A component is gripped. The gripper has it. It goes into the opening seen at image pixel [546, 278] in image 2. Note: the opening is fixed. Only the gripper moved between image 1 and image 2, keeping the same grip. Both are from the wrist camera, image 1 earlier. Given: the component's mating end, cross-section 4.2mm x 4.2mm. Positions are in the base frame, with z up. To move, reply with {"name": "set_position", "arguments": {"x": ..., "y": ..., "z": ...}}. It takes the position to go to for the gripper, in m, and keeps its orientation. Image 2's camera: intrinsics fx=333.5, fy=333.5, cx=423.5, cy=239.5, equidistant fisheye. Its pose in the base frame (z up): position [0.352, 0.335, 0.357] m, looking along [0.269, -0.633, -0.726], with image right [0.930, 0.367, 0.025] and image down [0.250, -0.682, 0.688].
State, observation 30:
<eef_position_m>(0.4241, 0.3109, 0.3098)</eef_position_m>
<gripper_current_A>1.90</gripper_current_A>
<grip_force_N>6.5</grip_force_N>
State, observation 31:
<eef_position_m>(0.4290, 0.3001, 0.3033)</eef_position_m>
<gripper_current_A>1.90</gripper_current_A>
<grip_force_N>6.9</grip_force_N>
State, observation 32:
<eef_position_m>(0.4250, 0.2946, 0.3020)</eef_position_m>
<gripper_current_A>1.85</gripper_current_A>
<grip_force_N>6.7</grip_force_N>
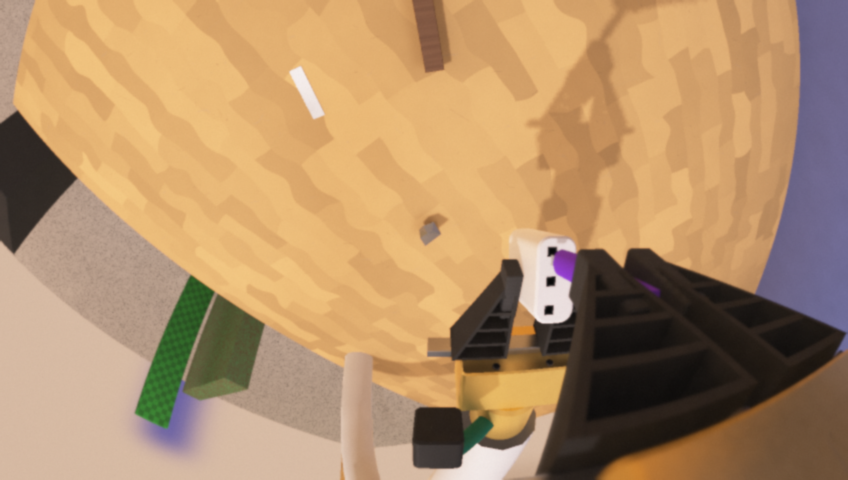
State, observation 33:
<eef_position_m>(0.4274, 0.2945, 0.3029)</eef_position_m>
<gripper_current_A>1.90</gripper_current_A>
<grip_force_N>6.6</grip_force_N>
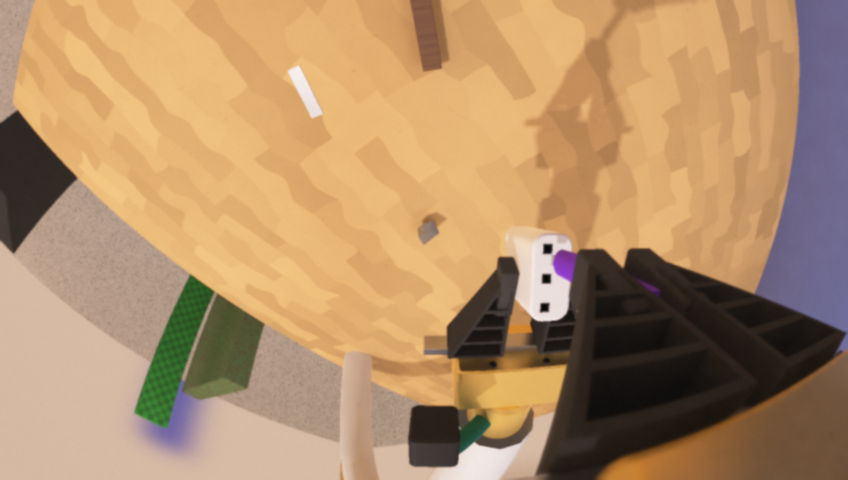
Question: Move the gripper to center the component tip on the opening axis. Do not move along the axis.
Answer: {"name": "set_position", "arguments": {"x": 0.4292, "y": 0.2872, "z": 0.3087}}
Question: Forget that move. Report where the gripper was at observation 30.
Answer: (0.4241, 0.3109, 0.3098)
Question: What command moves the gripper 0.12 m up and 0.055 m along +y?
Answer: {"name": "set_position", "arguments": {"x": 0.4274, "y": 0.3495, "z": 0.4229}}
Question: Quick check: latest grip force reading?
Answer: 6.6 N
